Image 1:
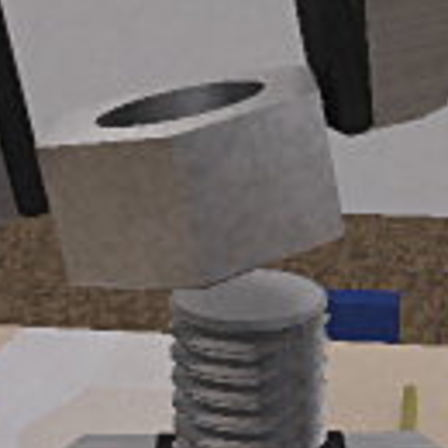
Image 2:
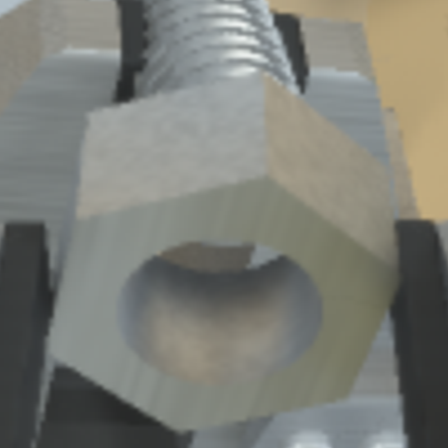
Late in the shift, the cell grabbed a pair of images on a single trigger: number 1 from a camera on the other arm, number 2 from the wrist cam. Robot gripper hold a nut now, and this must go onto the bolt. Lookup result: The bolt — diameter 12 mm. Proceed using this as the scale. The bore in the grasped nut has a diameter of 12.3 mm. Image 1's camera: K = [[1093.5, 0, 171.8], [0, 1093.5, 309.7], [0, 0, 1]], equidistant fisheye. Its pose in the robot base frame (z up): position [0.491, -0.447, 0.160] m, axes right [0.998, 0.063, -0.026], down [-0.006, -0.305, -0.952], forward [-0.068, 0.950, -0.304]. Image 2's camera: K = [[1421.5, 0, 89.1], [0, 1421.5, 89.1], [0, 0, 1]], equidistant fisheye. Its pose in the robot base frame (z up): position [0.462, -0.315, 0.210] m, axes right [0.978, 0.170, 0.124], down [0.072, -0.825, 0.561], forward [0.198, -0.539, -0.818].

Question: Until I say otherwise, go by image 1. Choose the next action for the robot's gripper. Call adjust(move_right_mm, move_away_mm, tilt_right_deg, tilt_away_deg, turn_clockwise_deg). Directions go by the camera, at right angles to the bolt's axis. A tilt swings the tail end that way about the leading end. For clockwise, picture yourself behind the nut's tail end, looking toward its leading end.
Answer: adjust(2.7, -1.8, 10, 0, 0)
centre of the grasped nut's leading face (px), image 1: (209, 237)
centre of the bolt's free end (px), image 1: (247, 293)
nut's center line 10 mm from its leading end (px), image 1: (180, 105)
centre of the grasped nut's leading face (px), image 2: (219, 203)
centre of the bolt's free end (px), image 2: (242, 187)
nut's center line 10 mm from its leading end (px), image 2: (219, 313)
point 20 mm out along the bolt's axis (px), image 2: (306, 414)
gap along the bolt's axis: 0.4 cm
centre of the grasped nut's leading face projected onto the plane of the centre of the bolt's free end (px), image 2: (209, 166)
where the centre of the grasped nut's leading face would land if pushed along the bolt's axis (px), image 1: (210, 285)
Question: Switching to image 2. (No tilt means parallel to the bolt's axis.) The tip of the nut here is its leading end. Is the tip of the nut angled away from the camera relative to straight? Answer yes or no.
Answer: yes
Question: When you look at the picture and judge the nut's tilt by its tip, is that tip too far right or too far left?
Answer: The tip is too far right.
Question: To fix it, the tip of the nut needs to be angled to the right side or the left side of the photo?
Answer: It needs to be angled to the left side.
